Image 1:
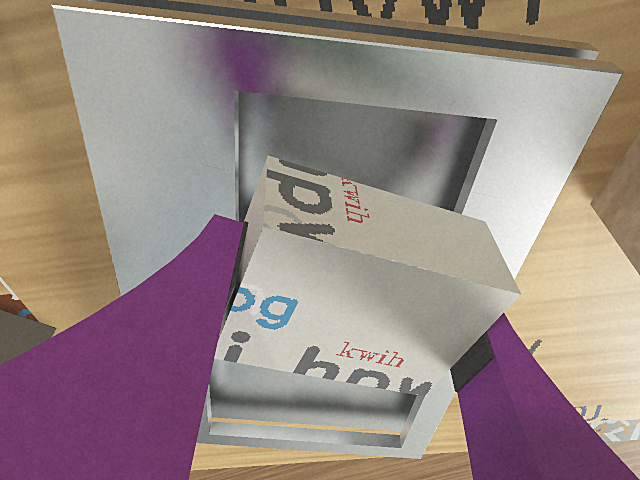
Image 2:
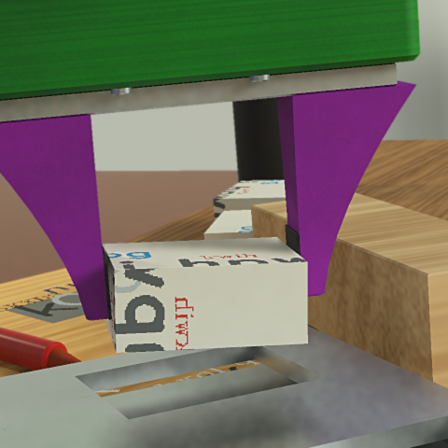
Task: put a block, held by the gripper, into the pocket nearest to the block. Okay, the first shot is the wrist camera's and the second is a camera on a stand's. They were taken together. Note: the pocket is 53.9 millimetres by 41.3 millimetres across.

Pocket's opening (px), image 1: (352, 189)
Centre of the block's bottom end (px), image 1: (348, 252)
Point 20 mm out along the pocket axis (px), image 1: (355, 246)
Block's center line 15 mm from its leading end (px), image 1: (355, 304)
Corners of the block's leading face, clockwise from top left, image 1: (267, 155), (485, 221), (407, 323), (222, 281)
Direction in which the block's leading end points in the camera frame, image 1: [-0.05, -0.66, 0.75]
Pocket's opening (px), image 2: (196, 377)
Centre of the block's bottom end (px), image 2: (201, 331)
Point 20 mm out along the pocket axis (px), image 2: (190, 303)
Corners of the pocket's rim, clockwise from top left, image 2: (74, 376), (252, 341), (324, 377), (128, 419)
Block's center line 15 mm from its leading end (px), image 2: (200, 273)
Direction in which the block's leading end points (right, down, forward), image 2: [0.02, 0.99, 0.13]
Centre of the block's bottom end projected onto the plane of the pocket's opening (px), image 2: (205, 384)
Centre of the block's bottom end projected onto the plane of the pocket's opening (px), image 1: (347, 213)
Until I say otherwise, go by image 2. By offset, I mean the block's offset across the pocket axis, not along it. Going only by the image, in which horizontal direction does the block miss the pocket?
Rightward
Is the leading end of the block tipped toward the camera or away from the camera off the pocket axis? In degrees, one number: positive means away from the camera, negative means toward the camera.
-1.2
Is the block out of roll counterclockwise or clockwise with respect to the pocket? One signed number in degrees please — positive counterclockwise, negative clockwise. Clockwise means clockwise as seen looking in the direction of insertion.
-15.0
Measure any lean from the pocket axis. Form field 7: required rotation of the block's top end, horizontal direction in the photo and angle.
Left, 3.6°
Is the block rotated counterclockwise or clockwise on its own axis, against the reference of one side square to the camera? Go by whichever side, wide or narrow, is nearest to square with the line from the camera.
Counterclockwise
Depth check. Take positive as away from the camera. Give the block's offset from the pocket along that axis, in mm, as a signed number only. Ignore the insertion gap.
-6.5
